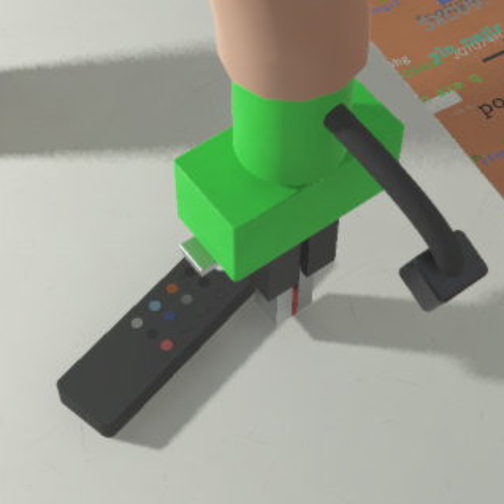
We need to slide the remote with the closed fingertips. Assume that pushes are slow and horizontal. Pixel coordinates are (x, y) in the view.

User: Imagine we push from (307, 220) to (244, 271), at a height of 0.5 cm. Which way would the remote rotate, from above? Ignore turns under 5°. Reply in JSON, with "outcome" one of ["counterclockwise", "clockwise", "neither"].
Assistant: {"outcome": "neither"}
